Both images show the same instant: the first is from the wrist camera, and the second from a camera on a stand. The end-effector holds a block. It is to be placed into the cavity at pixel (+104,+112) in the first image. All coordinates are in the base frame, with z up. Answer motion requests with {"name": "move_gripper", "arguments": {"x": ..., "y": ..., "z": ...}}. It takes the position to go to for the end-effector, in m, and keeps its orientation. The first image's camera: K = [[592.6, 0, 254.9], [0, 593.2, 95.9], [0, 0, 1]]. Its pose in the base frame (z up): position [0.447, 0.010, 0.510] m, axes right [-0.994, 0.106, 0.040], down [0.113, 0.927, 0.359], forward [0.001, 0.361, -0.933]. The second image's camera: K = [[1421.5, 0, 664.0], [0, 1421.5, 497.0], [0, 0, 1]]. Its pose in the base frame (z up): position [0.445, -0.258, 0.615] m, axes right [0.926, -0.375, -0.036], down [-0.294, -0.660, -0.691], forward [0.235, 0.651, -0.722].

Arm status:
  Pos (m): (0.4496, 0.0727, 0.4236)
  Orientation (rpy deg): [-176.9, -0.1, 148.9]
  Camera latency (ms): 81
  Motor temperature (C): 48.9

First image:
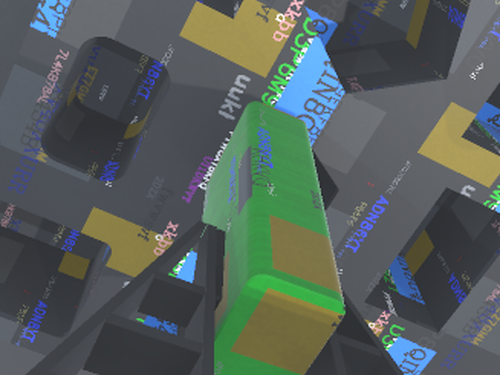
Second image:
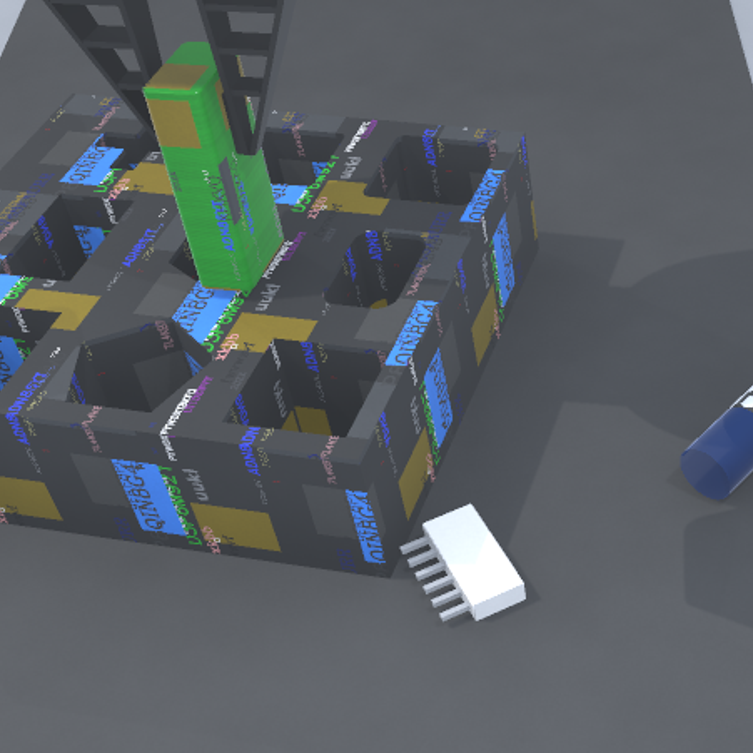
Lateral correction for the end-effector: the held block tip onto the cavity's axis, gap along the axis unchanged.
{"name": "move_gripper", "arguments": {"x": 0.4816, "y": 0.0585, "z": 0.4236}}
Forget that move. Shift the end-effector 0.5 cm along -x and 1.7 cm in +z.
{"name": "move_gripper", "arguments": {"x": 0.4446, "y": 0.0727, "z": 0.4406}}
